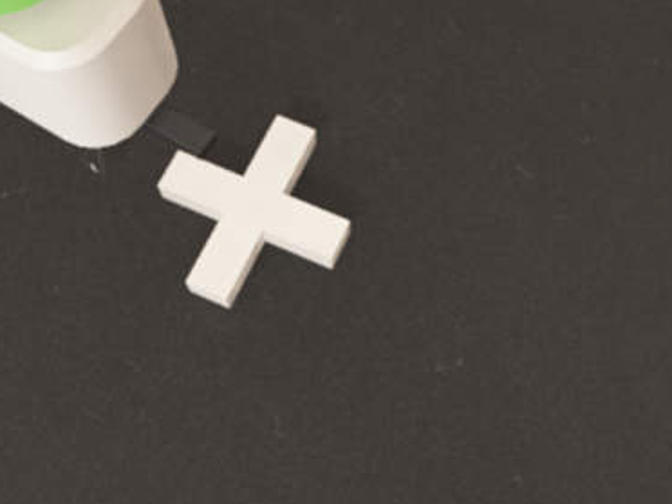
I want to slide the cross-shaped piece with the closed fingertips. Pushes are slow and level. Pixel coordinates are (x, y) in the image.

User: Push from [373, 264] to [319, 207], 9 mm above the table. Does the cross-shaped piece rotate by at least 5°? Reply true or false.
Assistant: true
